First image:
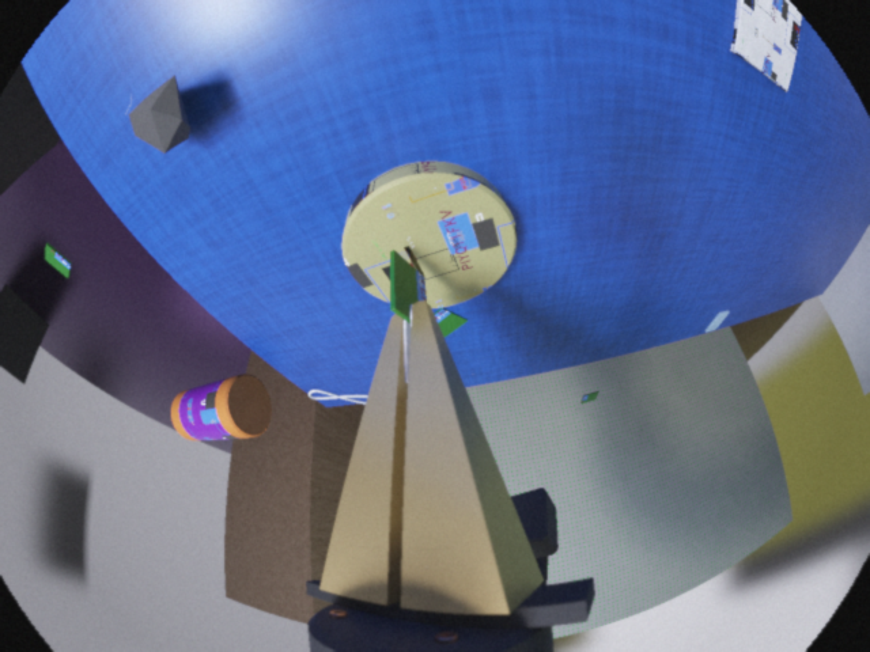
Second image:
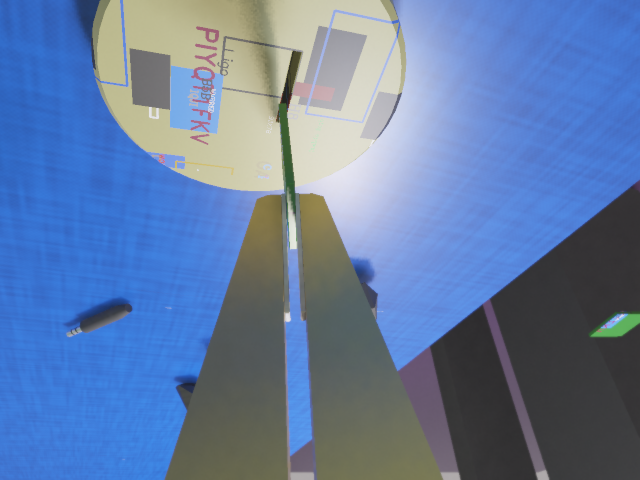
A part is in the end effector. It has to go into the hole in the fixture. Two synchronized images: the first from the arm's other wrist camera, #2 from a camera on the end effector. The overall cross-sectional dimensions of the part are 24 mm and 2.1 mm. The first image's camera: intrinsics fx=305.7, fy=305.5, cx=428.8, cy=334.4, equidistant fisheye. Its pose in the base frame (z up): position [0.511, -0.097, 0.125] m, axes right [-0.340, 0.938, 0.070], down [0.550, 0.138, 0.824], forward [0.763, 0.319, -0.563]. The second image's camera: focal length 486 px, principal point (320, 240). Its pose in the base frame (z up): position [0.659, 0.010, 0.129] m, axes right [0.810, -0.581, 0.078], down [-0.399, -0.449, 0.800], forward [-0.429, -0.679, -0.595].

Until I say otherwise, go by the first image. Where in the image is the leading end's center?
(408, 264)
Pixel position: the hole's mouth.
(415, 263)
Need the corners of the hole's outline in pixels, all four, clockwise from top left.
(404, 247), (408, 246), (426, 278), (422, 280)
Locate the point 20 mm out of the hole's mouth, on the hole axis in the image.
(417, 293)
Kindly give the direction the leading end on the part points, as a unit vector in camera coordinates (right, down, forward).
[-0.08, -0.86, 0.51]
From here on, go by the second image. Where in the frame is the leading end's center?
(284, 138)
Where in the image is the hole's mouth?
(288, 89)
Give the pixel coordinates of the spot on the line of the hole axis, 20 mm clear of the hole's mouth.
(291, 136)
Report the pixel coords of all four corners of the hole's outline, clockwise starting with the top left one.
(292, 51), (301, 52), (284, 123), (276, 121)
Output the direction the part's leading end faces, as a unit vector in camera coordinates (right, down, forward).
[-0.11, -0.76, 0.64]
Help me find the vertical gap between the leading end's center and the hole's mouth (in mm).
10.1 mm
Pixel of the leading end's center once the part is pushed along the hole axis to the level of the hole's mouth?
(282, 115)
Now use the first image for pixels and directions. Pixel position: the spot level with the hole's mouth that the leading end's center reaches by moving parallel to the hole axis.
(407, 250)
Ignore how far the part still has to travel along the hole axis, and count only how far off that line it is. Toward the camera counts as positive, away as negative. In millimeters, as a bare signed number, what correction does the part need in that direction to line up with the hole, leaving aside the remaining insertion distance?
-8.9
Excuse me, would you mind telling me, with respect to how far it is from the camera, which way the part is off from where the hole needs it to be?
Too near the camera
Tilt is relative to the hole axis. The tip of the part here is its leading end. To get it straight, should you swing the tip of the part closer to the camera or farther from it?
farther
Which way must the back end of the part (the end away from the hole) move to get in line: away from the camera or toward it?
Toward it
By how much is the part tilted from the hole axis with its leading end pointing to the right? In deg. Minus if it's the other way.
0
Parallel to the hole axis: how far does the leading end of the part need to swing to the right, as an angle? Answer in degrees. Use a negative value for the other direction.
0
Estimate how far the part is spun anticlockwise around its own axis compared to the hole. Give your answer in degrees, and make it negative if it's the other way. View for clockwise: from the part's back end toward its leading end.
+13
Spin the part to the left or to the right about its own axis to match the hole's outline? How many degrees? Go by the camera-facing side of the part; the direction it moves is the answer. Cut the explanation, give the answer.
right, 13 deg
